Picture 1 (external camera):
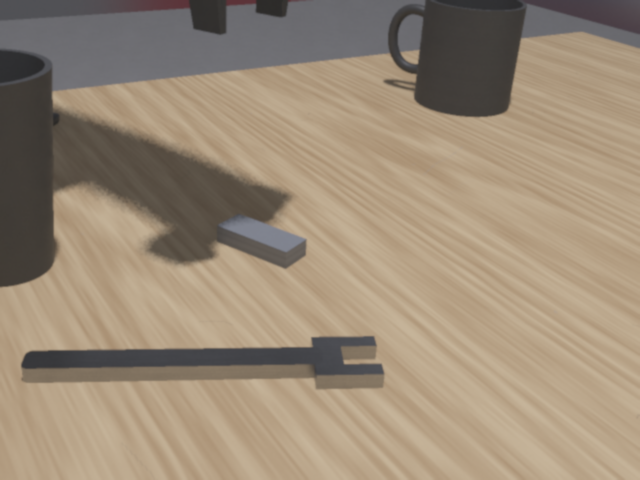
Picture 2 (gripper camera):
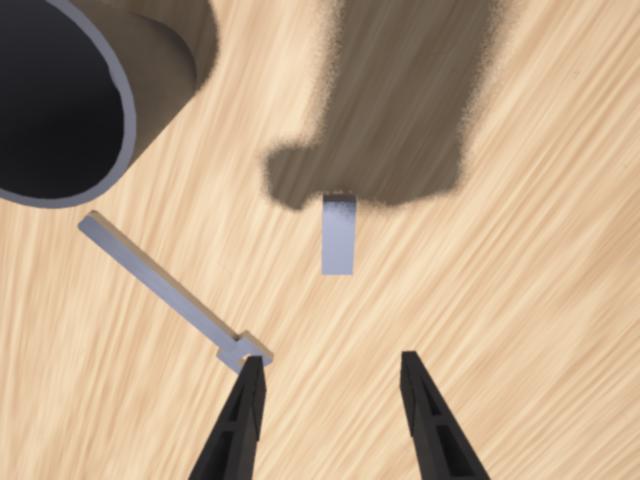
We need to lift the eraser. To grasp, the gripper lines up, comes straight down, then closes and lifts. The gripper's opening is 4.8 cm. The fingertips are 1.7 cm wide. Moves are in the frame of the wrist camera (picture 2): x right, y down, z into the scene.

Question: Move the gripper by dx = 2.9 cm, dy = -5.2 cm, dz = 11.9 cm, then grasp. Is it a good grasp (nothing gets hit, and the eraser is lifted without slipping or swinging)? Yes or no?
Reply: No
